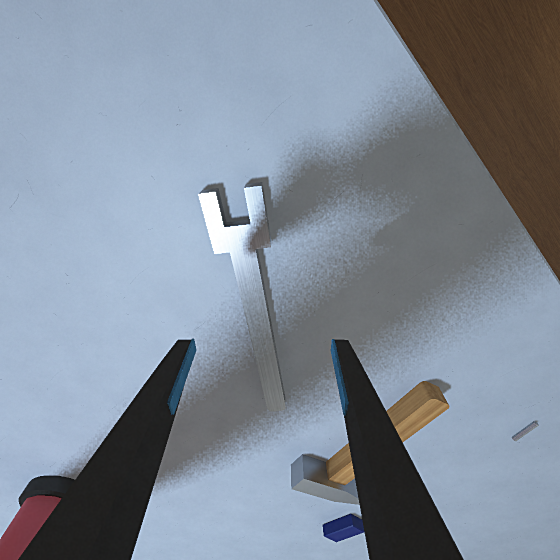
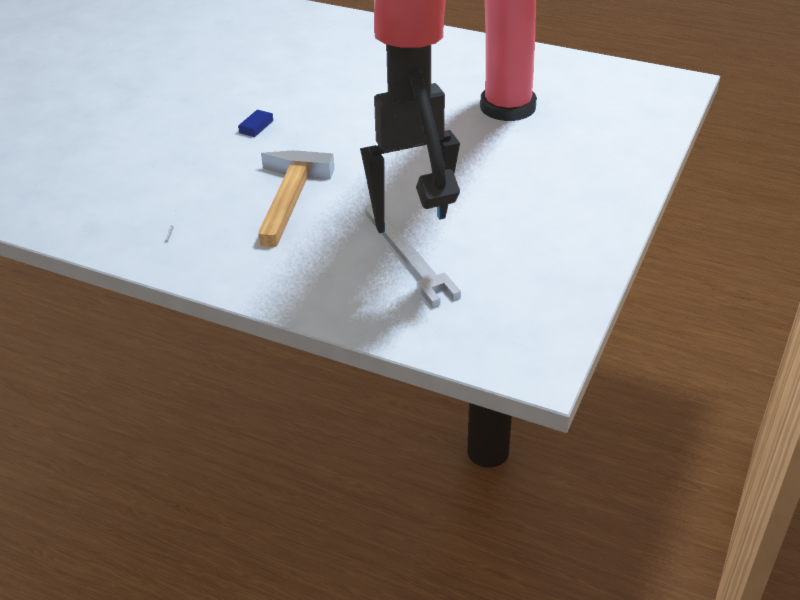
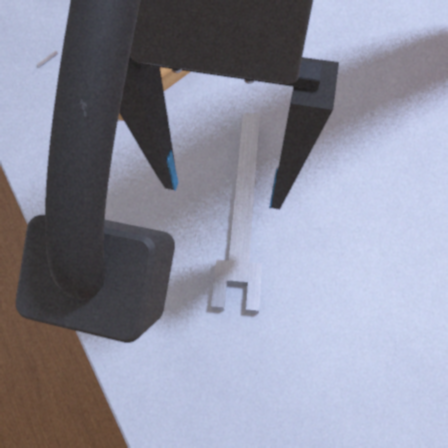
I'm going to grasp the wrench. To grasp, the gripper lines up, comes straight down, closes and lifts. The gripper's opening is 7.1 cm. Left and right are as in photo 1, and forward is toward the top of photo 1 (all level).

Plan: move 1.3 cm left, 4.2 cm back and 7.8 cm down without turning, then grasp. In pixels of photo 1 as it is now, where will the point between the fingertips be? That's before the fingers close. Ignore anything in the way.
[254, 316]

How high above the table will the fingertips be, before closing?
0.6 cm

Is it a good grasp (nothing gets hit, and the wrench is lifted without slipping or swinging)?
Yes

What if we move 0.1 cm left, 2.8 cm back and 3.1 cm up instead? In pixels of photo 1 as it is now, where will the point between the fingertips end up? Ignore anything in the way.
[258, 433]

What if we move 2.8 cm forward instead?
[261, 299]
